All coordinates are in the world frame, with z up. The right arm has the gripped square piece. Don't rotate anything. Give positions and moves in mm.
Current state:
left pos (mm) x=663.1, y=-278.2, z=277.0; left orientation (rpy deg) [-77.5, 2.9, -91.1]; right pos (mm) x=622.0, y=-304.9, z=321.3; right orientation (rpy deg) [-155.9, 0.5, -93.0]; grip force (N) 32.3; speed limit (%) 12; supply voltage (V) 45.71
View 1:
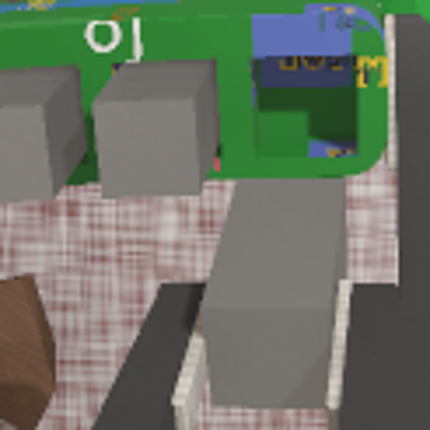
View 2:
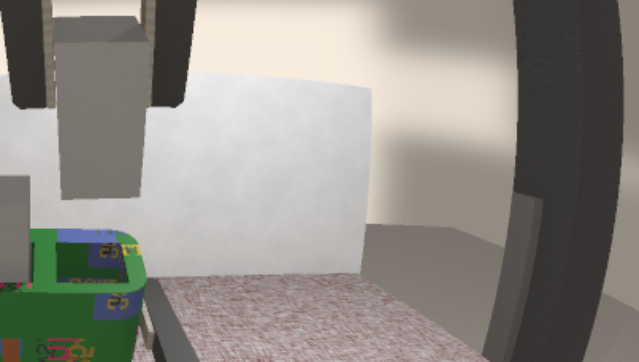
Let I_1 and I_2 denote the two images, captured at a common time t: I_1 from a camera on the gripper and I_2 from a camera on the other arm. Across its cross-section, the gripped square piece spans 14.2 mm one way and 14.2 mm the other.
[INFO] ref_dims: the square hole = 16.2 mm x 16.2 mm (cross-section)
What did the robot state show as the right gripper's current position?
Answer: x=622.0, y=-304.9, z=321.3
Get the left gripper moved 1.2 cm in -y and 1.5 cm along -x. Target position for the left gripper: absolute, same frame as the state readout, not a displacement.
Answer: x=648.1, y=-290.2, z=277.0
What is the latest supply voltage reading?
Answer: 45.71 V
